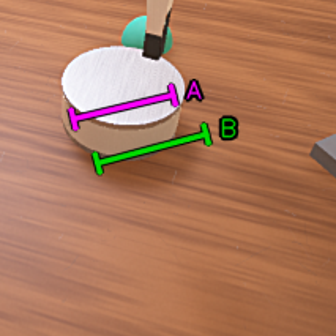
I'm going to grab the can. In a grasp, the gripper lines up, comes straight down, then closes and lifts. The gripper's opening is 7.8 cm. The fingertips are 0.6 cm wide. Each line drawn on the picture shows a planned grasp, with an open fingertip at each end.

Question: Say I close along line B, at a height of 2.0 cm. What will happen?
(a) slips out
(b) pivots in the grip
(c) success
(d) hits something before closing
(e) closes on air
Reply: e
